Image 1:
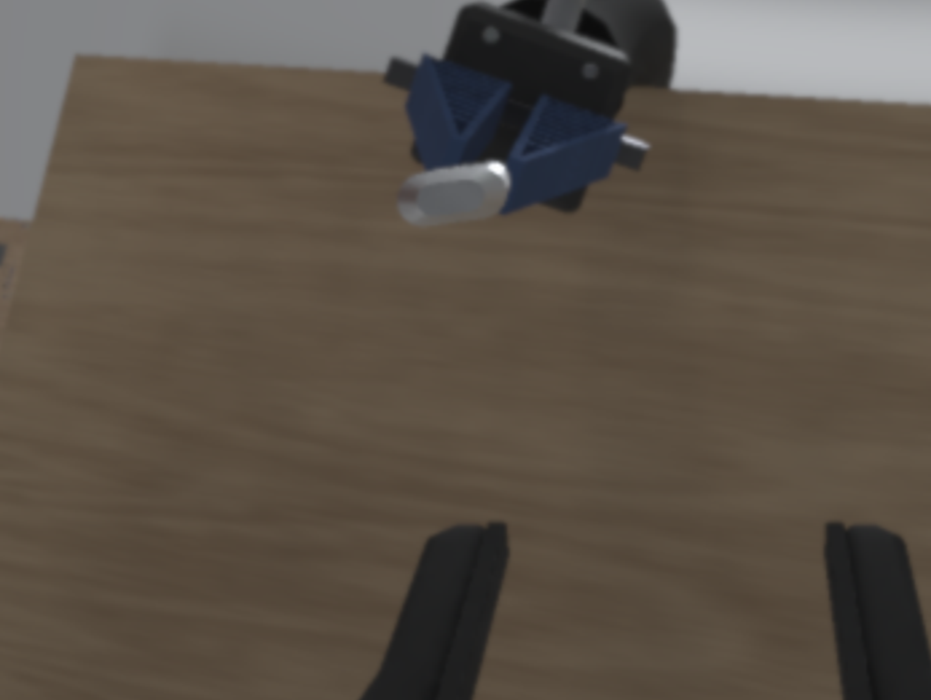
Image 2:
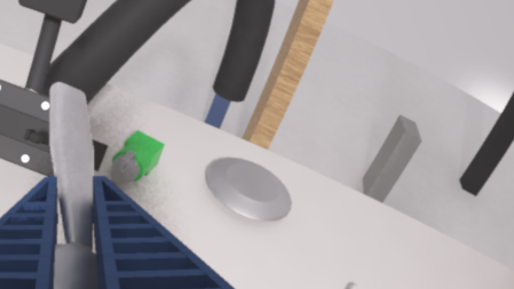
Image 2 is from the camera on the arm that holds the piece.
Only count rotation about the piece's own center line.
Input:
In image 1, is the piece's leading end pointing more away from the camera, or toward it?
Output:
toward

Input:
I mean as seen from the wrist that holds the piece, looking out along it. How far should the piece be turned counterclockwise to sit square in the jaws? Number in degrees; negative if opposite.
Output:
26

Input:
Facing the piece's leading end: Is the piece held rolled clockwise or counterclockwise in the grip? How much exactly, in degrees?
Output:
26 deg counterclockwise
